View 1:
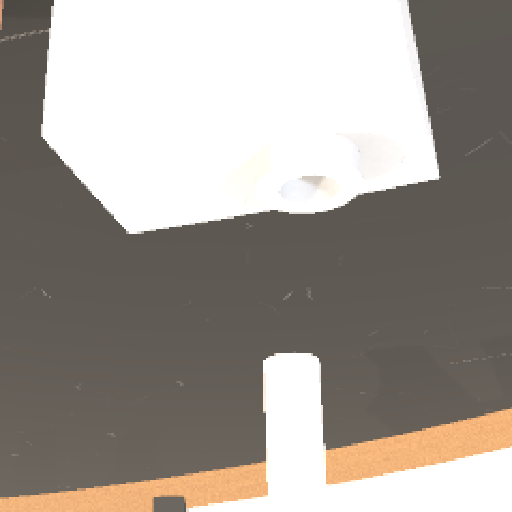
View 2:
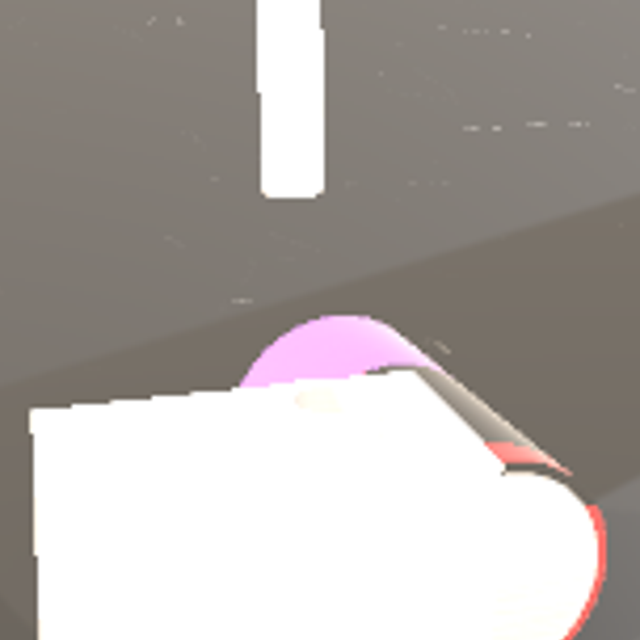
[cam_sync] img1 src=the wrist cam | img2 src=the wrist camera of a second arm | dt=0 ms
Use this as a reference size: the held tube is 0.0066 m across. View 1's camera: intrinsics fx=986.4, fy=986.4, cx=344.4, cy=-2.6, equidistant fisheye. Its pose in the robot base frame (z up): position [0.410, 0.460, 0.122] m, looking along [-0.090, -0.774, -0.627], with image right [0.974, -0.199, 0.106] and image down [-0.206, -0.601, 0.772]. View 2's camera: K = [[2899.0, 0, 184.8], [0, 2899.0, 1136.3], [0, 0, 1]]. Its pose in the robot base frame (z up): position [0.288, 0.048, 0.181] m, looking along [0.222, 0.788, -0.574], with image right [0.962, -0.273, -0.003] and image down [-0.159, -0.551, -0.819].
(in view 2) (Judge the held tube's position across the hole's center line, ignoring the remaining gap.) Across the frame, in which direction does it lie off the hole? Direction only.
left

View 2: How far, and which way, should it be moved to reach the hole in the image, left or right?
4 mm right

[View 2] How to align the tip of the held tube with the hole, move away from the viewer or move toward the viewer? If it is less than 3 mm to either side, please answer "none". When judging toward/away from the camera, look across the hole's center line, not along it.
none
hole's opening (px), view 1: x=309, y=190
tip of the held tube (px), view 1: x=291, y=361
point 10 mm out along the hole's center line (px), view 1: x=316, y=259
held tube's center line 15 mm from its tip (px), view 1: x=296, y=483
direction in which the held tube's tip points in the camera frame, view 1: [-0.06, -0.77, 0.63]
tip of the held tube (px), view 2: x=294, y=188
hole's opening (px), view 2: x=328, y=399
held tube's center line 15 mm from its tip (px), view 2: x=289, y=45
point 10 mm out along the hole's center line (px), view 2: x=330, y=312
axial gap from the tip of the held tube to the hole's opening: 24 mm
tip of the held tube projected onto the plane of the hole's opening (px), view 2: x=290, y=398
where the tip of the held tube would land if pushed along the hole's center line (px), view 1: x=277, y=190

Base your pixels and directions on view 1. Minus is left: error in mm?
-4 mm
